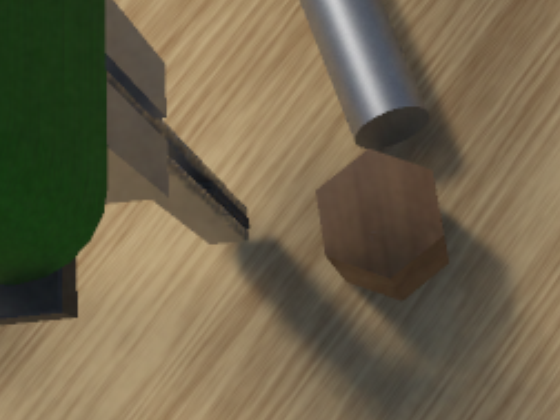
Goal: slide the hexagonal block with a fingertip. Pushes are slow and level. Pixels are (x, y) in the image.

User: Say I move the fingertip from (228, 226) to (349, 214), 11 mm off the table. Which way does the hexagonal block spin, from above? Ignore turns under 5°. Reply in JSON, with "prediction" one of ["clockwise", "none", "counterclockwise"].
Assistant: {"prediction": "clockwise"}

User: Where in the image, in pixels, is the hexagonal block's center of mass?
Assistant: (386, 228)

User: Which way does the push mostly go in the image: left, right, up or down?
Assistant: right
